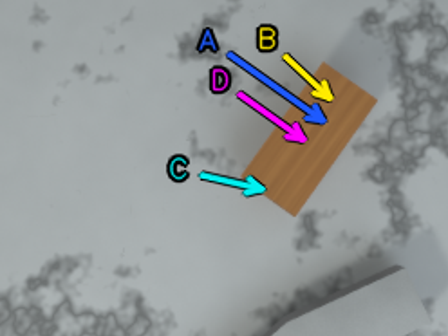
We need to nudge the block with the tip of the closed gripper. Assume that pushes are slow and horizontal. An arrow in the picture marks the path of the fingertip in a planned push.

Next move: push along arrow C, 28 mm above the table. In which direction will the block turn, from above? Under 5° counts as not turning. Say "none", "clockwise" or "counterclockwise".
counterclockwise
